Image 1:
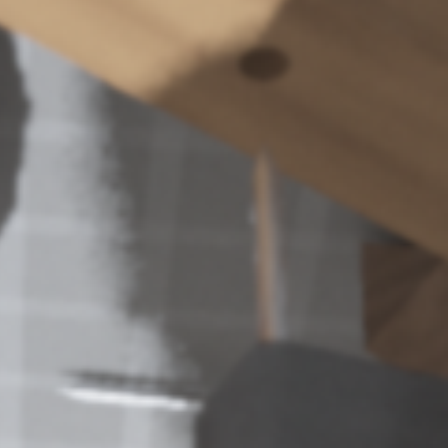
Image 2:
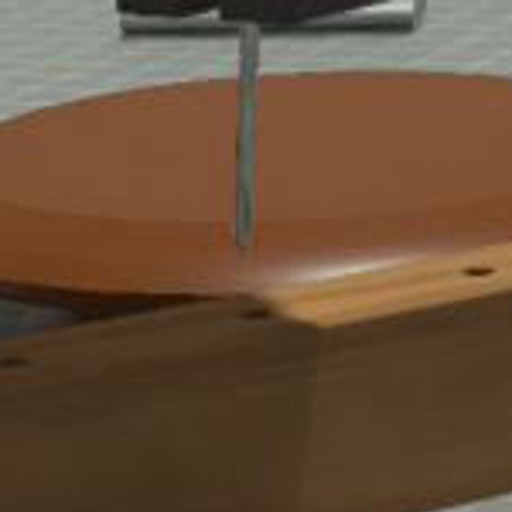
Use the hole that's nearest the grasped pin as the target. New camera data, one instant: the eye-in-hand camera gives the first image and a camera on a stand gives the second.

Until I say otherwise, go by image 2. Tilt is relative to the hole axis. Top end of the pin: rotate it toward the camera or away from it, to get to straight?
Away

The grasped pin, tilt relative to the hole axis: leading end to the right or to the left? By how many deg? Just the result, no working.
4° left

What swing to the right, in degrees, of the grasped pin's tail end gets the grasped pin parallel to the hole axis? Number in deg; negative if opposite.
-4
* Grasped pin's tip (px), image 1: x=264, y=145
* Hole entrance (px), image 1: x=264, y=63
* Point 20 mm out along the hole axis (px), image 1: x=264, y=302
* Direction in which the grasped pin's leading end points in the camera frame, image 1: [-0.05, -0.63, 0.78]
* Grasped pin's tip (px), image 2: x=241, y=259
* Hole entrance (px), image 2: x=255, y=315
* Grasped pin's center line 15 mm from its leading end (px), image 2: x=246, y=120
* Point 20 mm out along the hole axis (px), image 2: x=250, y=129
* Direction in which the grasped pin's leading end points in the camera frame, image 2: [0.01, 0.85, 0.53]
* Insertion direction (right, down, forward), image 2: [0.07, 0.88, 0.46]
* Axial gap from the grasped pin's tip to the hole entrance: 6.1 mm
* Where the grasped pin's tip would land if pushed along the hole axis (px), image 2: x=242, y=314
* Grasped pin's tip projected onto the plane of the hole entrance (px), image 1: x=264, y=77
